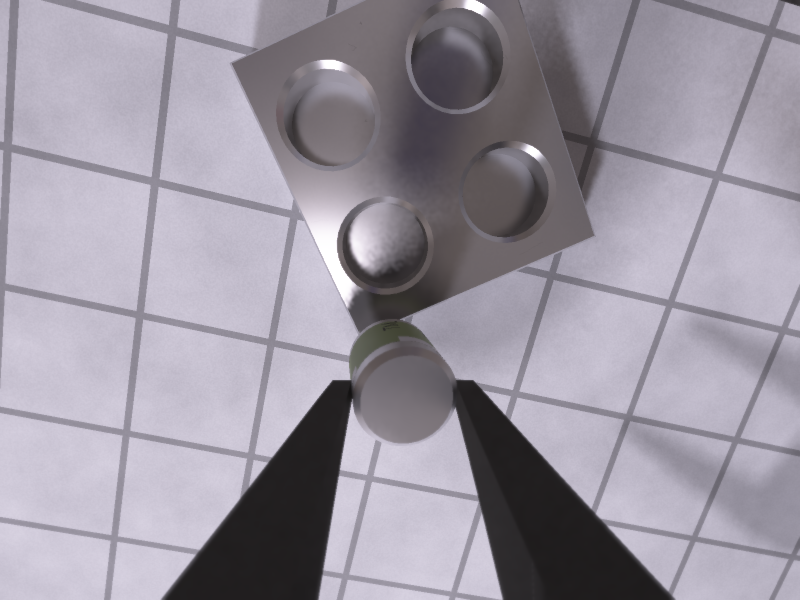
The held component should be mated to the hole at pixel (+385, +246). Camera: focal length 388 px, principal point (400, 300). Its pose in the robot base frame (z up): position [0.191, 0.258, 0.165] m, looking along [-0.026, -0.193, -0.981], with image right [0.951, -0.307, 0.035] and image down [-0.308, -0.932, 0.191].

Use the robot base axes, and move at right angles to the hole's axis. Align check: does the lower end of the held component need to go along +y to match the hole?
Yes

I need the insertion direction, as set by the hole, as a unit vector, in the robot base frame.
[0.00, 0.00, -1.00]

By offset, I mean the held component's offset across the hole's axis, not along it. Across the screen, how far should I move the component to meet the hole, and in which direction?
1 mm to the left

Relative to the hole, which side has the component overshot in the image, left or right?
Right

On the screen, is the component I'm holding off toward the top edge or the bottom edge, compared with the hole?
bottom

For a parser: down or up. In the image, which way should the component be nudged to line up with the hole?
up

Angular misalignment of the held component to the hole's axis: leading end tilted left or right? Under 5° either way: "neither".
Left

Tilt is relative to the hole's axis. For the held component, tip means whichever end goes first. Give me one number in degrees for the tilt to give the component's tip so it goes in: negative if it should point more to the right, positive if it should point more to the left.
-7.2°

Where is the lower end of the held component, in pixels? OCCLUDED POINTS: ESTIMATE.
(390, 357)

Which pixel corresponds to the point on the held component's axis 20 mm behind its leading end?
(398, 378)

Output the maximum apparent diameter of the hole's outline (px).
87

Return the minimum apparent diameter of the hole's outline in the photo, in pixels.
86

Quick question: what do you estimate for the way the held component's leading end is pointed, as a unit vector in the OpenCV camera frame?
[-0.16, -0.19, 0.97]

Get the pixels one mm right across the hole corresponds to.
2.7

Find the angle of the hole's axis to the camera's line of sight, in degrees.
3.2

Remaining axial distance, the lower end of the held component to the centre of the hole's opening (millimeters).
Unclear from nearly end-on: about 1 to 17 mm. A side view would settle it.

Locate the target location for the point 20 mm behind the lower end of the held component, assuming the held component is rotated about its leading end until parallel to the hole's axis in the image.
(390, 378)

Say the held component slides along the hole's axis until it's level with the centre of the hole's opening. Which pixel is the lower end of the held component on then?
(389, 349)
